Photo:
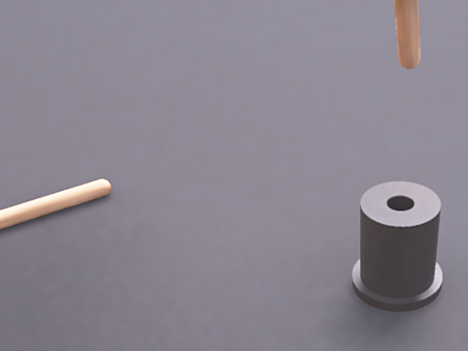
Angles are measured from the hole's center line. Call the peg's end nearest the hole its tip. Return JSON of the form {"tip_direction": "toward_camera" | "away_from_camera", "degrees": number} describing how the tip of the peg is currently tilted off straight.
{"tip_direction": "away_from_camera", "degrees": 16}
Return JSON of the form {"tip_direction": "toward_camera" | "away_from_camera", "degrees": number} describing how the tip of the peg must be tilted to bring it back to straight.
{"tip_direction": "toward_camera", "degrees": 16}
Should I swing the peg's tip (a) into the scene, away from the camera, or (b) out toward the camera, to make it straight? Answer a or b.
b
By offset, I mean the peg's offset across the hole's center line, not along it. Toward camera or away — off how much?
2 mm away from the camera.
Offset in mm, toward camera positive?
-2 mm
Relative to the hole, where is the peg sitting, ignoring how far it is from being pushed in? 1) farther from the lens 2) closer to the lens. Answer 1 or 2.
1
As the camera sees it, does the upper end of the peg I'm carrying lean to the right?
No
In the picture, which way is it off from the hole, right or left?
right
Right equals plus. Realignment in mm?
-1 mm
